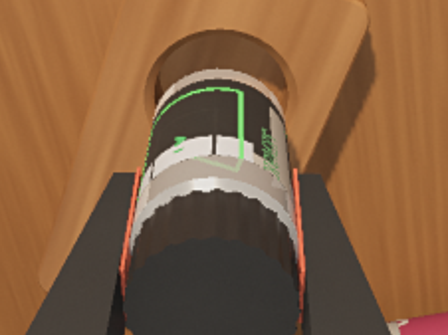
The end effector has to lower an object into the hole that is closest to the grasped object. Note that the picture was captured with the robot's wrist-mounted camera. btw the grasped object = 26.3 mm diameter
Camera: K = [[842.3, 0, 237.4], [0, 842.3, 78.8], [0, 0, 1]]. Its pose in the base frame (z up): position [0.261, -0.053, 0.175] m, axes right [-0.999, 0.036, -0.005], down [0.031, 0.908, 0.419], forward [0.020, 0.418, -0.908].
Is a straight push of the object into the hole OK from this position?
Yes. It's lined up and straight, so guide it straight in.
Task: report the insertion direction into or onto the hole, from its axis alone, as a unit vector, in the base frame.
[0.00, 0.00, -1.00]
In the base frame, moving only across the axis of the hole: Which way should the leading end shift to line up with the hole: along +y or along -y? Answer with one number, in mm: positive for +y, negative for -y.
0.0
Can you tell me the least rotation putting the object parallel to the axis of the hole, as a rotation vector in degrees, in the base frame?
[0, 0, 0]
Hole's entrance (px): [220, 101]
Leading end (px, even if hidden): [219, 124]
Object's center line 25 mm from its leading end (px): [216, 192]
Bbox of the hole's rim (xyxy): [153, 38, 288, 159]
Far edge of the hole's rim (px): [217, 159]
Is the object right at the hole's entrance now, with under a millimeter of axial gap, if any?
No
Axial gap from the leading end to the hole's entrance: 10.7 mm
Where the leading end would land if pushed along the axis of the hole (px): [220, 101]
